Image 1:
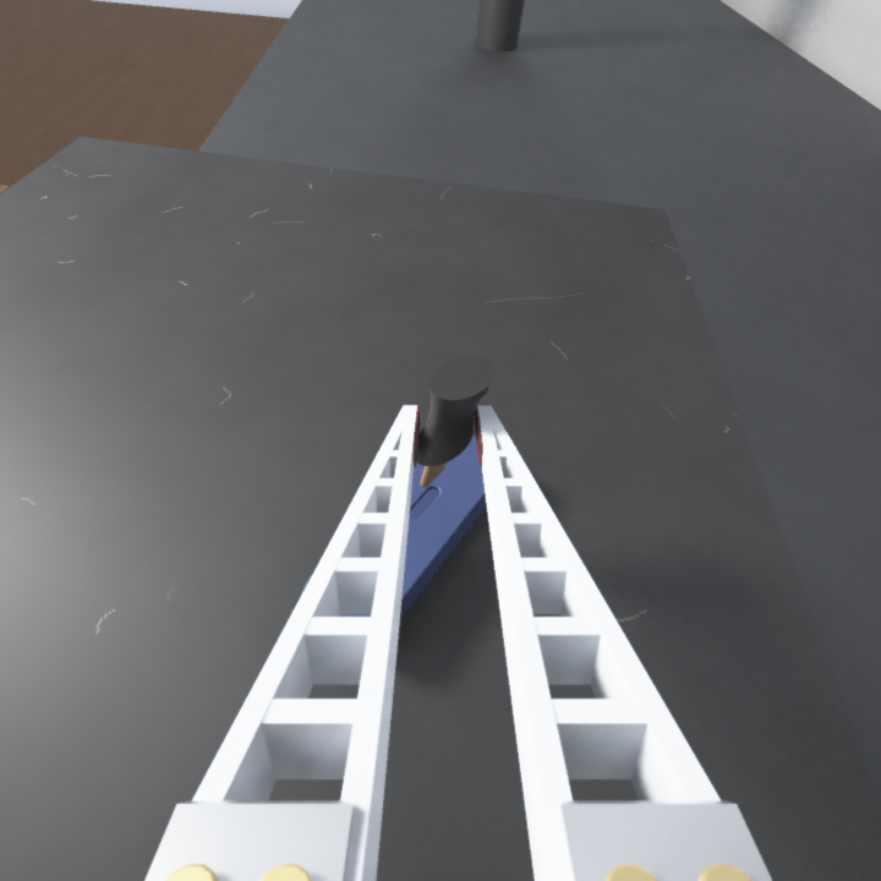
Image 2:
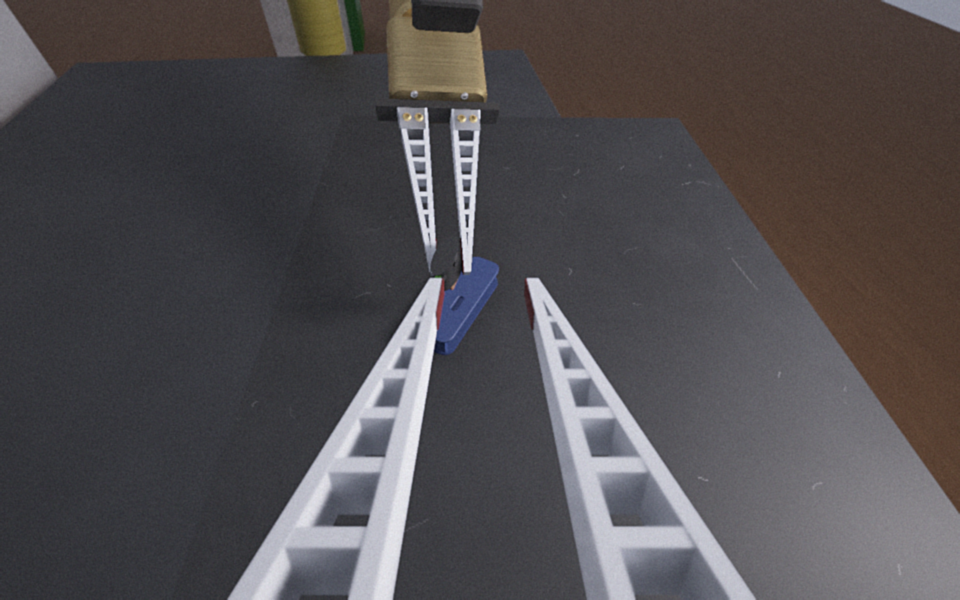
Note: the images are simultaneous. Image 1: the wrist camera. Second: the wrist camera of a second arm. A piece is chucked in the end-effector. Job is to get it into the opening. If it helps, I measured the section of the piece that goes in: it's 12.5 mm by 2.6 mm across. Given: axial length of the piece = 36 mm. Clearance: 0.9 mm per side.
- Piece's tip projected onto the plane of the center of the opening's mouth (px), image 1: x=428, y=508
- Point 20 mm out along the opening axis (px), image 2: x=456, y=283
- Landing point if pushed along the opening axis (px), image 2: x=455, y=300
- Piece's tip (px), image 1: x=432, y=476

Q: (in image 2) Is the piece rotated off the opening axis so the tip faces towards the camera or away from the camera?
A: Away

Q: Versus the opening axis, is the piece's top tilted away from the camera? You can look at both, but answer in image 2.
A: No
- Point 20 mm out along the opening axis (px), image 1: x=428, y=467

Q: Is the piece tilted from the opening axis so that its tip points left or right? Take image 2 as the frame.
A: Right

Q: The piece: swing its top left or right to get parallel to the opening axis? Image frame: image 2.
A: Right
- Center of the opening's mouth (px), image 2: x=457, y=303

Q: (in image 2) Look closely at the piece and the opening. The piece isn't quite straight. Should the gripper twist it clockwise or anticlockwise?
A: clockwise

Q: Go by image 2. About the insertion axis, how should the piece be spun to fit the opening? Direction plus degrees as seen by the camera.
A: CW 4°
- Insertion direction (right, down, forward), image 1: [-0.08, 0.62, 0.78]

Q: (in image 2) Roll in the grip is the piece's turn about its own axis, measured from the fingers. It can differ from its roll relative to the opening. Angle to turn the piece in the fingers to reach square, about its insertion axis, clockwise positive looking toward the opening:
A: -29°

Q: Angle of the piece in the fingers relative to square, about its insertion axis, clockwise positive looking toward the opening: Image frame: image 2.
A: +29°
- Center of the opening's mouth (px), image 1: x=424, y=501
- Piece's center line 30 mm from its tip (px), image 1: x=458, y=394
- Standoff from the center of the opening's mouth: 18.9 mm

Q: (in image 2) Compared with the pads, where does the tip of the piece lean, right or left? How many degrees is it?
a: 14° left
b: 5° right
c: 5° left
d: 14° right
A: d
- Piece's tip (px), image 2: x=454, y=282
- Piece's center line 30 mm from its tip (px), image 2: x=446, y=260

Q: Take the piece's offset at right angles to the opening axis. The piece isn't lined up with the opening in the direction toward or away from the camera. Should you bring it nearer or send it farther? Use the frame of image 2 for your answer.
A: Nearer

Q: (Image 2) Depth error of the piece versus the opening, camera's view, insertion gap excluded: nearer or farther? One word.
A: farther
